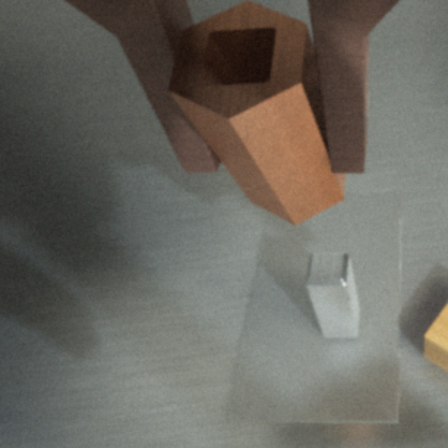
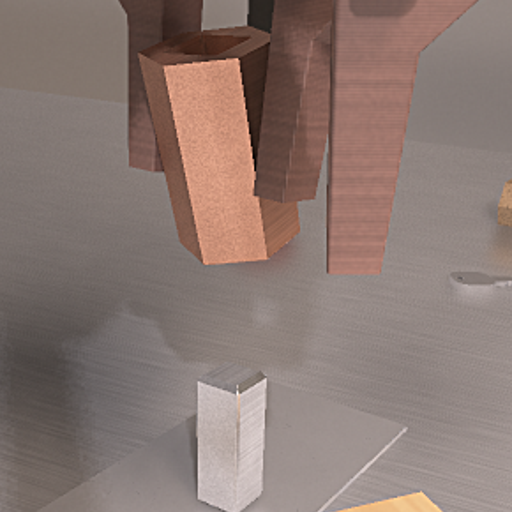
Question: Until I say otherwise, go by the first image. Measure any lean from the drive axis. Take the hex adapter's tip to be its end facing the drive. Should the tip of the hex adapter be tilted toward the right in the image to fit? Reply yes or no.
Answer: no

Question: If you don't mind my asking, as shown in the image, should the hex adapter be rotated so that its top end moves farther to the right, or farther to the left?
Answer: Its top end should move 7° farther to the right.

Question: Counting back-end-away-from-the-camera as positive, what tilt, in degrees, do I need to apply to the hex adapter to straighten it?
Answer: 12 degrees

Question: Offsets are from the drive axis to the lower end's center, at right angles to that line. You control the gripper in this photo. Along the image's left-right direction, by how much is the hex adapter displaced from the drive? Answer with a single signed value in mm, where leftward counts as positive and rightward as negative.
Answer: +0.8 mm

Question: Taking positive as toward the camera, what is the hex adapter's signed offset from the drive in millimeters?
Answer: -6.7 mm
